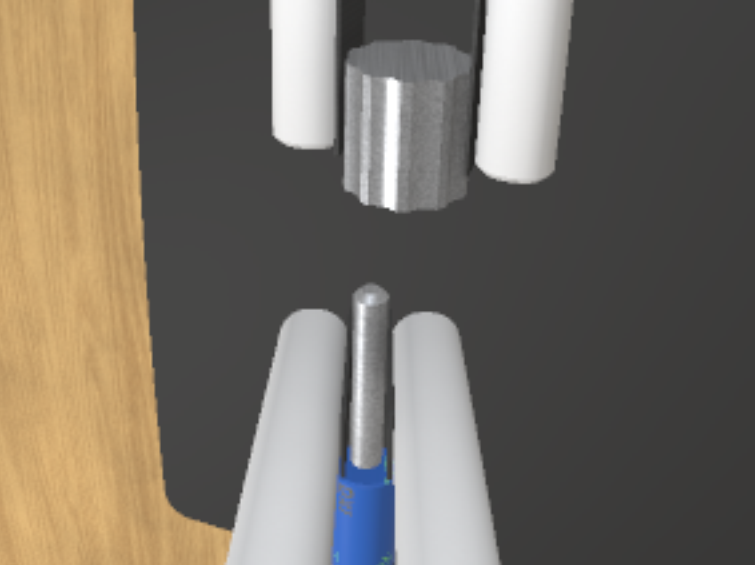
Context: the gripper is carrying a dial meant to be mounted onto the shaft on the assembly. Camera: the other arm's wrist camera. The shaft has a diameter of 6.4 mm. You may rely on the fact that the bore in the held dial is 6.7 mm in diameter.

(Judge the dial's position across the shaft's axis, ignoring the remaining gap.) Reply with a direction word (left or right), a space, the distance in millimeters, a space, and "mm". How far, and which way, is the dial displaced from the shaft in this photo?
right 5 mm

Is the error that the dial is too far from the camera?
No

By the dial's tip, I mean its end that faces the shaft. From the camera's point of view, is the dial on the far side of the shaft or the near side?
The near side

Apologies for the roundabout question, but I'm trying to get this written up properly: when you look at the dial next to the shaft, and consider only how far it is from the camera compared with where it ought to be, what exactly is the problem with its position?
It's too close to the camera
